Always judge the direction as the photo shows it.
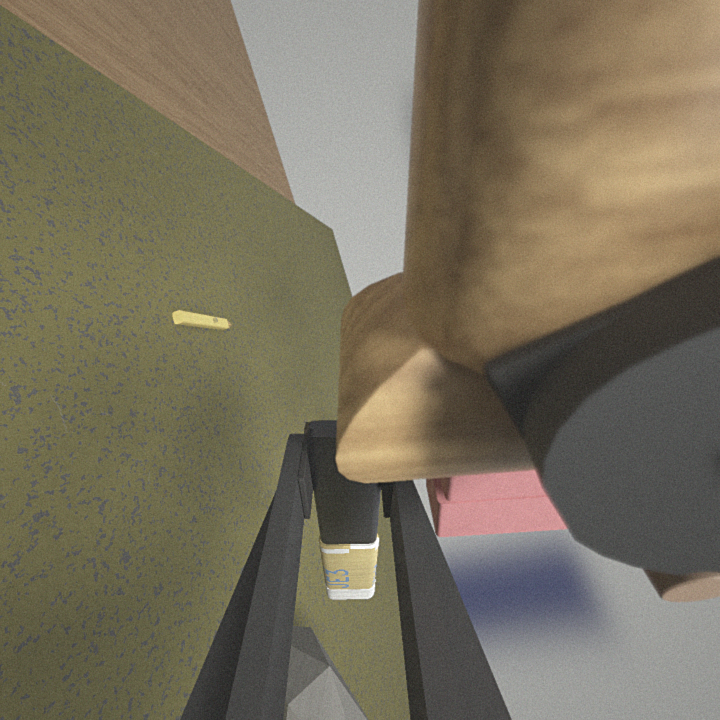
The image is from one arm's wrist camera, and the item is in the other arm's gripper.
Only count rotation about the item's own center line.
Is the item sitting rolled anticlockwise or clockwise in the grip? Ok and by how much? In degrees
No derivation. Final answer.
anticlockwise, 10°
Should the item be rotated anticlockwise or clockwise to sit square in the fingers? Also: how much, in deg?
clockwise, 10°
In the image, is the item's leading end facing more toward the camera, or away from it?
away
